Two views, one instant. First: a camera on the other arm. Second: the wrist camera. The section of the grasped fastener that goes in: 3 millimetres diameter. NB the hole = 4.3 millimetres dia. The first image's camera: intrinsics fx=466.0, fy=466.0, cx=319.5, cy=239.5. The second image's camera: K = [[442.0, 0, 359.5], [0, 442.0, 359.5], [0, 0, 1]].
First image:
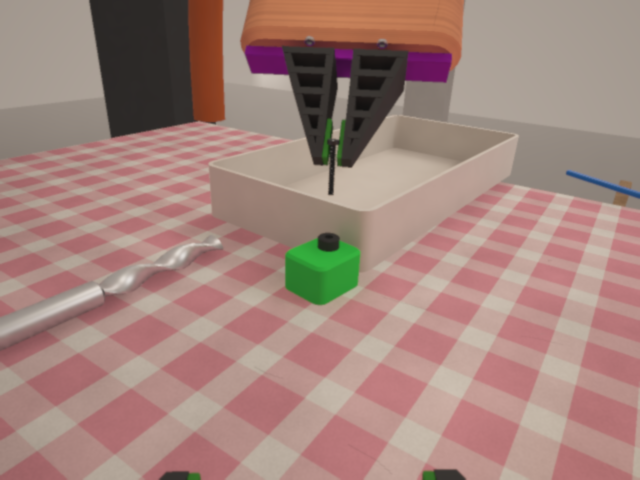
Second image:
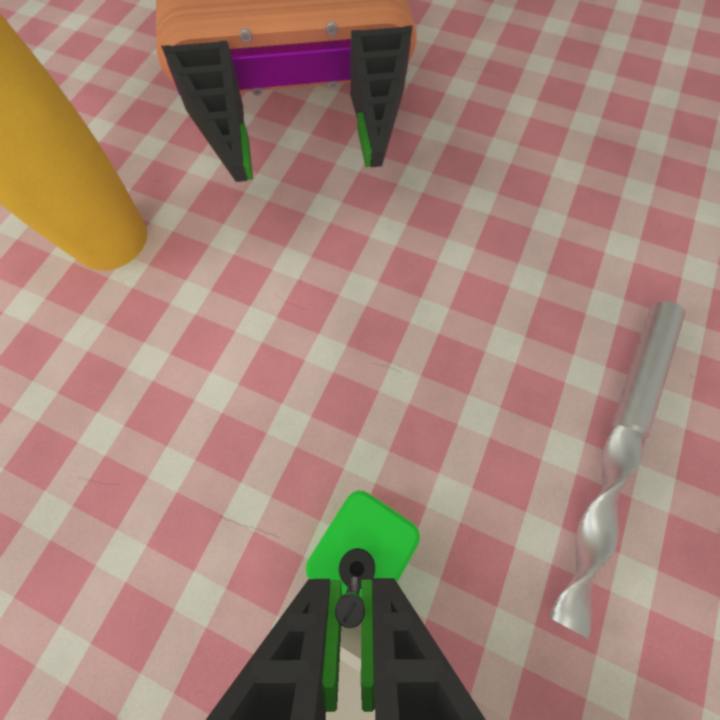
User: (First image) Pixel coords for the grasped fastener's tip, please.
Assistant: (330, 194)

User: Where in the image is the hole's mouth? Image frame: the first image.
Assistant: (328, 236)

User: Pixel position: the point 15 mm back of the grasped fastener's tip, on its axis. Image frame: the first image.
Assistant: (332, 162)

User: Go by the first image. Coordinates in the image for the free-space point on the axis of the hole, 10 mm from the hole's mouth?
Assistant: (329, 217)

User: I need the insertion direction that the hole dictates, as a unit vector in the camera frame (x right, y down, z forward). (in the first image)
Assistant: [-0.03, 0.90, 0.43]

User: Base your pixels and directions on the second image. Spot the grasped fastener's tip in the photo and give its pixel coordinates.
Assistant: (354, 583)

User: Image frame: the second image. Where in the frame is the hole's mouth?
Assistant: (356, 569)

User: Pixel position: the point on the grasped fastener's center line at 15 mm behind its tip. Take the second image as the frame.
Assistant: (352, 598)

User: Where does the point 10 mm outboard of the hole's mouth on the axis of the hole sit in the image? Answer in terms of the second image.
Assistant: (355, 572)

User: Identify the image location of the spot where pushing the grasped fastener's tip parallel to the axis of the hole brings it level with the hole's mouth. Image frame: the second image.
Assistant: (357, 575)

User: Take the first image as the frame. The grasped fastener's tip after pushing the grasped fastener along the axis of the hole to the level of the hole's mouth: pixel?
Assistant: (328, 235)

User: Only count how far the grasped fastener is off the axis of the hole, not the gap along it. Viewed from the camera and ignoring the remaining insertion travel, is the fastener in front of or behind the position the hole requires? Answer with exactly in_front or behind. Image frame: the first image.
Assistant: behind

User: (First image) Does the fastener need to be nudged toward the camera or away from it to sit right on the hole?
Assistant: Toward it

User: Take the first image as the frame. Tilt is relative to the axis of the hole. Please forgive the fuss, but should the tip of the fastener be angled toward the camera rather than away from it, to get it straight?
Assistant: No

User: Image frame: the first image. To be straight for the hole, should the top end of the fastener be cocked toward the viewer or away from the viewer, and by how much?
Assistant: Toward the viewer, 5.0°

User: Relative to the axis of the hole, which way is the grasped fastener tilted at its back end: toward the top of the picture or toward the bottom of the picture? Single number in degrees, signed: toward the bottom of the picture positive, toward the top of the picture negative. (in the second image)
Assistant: 5.0

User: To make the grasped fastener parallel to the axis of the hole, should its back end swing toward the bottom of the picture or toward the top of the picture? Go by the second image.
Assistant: Up
